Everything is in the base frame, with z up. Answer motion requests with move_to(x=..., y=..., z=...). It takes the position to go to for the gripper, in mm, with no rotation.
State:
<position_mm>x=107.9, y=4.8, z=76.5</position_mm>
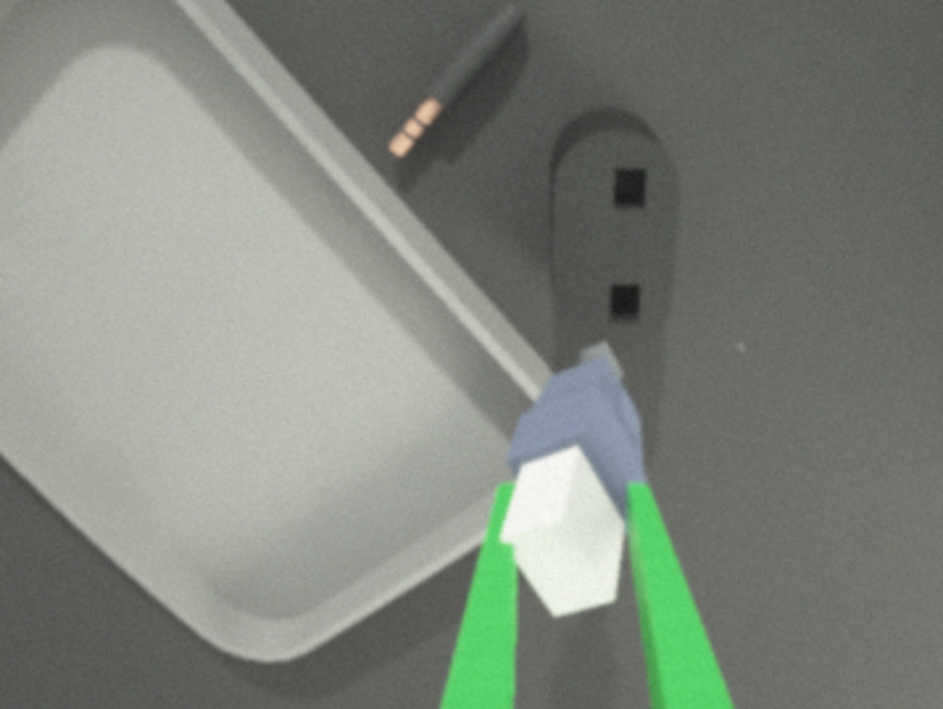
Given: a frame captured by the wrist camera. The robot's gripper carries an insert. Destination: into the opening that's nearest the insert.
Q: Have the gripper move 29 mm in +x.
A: move_to(x=136.9, y=4.8, z=76.5)
